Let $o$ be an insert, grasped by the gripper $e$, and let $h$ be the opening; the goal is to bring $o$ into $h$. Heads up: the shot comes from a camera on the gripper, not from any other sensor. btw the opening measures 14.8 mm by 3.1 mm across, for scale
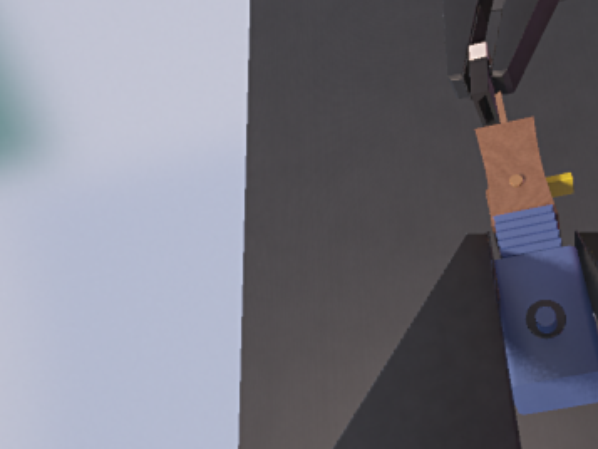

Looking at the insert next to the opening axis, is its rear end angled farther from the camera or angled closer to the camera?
farther
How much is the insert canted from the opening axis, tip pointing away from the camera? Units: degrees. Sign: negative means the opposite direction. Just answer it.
-2
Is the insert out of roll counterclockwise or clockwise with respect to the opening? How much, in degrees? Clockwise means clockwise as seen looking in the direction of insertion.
clockwise, 6°
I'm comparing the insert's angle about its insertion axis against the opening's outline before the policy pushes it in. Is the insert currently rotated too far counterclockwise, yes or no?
No.
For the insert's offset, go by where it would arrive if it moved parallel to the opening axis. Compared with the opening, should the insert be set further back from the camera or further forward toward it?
Further back
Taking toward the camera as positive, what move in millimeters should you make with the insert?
-3.1 mm
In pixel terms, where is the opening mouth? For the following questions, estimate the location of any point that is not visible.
[486, 112]
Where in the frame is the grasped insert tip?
[500, 105]
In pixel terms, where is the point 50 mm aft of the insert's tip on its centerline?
[528, 241]
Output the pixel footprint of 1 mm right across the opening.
3.1
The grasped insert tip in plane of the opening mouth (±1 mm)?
yes
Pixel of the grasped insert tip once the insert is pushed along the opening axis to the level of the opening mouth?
[499, 104]
